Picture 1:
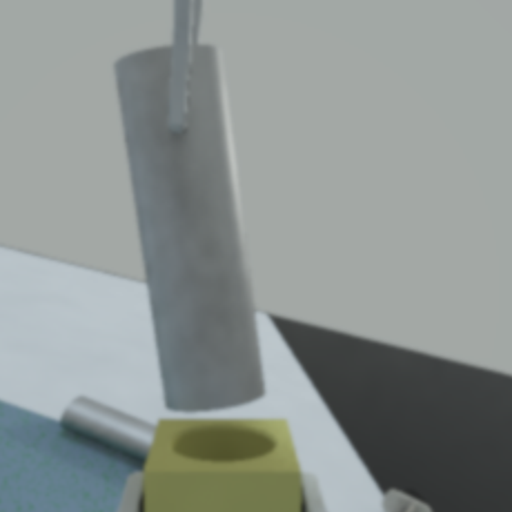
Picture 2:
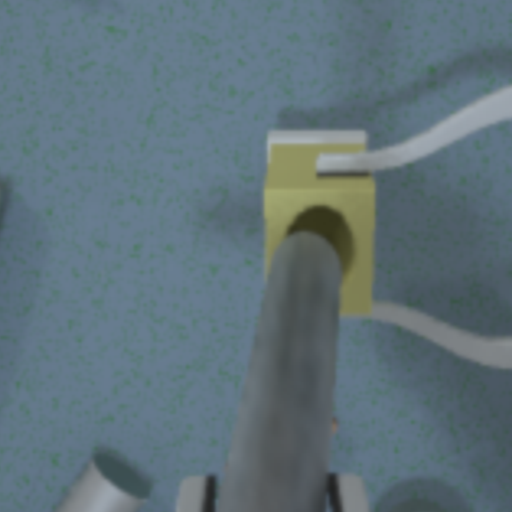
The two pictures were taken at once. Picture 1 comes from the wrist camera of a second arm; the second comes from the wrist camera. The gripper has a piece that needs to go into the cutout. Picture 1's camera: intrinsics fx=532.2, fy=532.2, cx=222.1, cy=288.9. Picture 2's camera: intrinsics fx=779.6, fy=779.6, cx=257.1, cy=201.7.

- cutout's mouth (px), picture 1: [222, 441]
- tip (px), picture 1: [215, 398]
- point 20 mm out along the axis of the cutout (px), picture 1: [222, 381]
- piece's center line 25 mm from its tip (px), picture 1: [204, 322]
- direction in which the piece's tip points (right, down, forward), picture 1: [0.13, 0.99, 0.11]
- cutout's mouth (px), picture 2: [319, 254]
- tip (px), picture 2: [305, 277]
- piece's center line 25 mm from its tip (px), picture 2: [298, 325]
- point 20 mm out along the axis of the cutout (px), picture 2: [320, 280]
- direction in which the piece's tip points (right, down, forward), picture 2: [0.13, -0.46, 0.88]
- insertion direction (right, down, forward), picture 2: [0.06, -0.34, 0.94]
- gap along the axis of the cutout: 12.4 mm
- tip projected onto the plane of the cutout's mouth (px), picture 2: [305, 260]
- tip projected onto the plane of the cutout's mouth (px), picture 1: [215, 435]

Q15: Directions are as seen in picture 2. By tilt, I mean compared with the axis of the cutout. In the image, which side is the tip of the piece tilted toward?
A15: Right

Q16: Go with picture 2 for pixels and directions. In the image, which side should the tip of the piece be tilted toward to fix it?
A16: Left

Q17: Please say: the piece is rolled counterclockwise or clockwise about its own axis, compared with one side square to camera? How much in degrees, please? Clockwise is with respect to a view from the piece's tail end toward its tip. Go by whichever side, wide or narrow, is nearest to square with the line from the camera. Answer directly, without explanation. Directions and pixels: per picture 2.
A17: counterclockwise, 7°

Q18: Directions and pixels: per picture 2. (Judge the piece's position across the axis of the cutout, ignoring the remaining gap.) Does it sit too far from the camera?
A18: Yes.

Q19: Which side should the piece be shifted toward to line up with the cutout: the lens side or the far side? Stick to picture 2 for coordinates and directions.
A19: the lens side

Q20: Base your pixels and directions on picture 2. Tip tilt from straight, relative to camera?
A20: 8° toward the camera.

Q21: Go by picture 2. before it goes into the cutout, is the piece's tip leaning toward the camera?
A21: yes

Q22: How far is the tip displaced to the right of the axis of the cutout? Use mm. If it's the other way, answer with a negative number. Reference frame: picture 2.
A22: -4.6

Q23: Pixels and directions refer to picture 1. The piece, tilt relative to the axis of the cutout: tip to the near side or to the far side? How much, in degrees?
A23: near side, 5°

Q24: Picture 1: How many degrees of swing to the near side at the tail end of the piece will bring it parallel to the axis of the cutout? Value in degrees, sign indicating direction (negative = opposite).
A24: 5
